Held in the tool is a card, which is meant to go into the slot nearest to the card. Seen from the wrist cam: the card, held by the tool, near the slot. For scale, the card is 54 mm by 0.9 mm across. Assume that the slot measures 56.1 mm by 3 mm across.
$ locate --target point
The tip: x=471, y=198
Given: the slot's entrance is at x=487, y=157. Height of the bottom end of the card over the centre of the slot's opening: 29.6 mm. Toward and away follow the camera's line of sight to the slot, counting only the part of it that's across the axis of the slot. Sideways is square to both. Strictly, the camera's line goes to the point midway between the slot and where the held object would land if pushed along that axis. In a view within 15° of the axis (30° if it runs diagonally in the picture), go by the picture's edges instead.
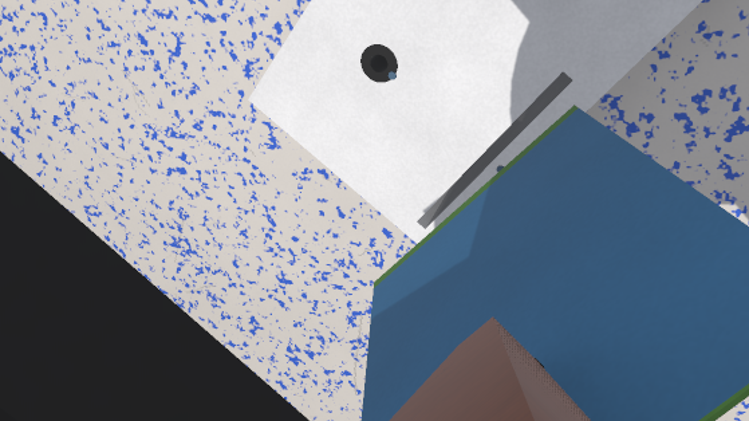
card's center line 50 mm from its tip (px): x=509, y=312
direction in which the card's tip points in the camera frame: [0.00, -0.28, 0.96]

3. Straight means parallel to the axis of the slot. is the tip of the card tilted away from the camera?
yes

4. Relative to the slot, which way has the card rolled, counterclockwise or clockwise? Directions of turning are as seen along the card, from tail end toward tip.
clockwise

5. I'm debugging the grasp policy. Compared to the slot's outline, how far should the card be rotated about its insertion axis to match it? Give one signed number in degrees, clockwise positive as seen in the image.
-8°

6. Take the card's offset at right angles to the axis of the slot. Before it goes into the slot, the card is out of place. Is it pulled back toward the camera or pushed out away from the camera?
Pulled back

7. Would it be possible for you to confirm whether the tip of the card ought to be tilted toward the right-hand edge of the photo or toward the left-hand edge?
It ought to be tilted toward the right-hand edge.

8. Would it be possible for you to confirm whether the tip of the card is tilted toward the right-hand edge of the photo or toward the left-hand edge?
It is tilted toward the left-hand edge.
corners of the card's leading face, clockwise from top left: x=378, y=277, x=568, y=109, x=571, y=112, x=381, y=280

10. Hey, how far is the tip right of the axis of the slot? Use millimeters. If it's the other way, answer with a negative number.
+1.2

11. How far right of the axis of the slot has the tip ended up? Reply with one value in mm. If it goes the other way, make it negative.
+1.2
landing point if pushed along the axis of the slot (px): x=502, y=140
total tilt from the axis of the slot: 23 degrees
